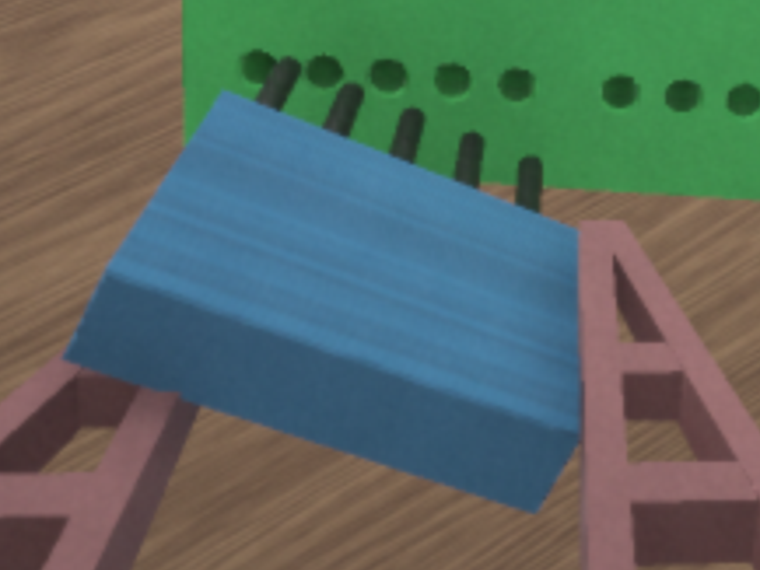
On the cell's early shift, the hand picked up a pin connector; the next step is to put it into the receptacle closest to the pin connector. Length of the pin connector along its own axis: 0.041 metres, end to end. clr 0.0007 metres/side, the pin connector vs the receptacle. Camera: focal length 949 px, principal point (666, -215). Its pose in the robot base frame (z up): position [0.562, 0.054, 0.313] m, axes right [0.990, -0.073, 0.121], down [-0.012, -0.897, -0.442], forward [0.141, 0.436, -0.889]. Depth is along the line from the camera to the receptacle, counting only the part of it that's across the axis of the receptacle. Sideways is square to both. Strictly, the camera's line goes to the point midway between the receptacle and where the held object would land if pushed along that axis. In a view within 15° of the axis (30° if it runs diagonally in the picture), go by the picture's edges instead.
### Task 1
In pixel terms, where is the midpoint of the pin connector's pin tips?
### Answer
(412, 118)

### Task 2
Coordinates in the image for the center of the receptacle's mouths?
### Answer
(387, 78)

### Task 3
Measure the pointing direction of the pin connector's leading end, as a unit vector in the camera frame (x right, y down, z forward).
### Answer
[-0.10, -0.22, 0.97]

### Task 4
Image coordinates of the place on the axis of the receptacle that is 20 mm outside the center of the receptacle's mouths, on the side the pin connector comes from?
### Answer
(338, 176)

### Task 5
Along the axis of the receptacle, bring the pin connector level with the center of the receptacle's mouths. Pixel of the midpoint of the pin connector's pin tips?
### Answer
(418, 103)

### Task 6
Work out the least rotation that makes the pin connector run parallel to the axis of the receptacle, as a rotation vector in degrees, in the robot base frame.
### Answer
[0, -3, -3]

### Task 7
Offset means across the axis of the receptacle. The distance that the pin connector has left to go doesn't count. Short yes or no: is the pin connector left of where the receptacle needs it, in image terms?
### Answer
No

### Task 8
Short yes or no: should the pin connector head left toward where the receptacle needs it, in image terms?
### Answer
Yes

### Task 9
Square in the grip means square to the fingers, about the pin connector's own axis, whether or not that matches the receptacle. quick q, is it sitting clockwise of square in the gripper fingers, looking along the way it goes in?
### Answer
yes

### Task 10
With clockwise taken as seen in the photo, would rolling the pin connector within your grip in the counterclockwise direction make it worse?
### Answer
No

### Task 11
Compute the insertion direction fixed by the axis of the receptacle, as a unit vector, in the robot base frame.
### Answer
[0.11, 0.62, -0.78]

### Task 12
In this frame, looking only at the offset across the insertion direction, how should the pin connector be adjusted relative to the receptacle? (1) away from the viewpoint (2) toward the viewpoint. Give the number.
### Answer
2

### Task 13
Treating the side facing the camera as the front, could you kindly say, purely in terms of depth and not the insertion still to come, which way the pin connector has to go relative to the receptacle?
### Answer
Toward the front

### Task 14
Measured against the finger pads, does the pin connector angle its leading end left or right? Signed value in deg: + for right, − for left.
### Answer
0

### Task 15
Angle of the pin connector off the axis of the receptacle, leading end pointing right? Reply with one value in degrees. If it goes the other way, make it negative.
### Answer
-4

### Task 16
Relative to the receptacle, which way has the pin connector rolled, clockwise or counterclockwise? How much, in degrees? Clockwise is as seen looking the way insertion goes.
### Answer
23° clockwise

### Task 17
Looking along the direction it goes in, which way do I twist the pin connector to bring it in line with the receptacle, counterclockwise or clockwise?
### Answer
Twist it 23° counterclockwise.
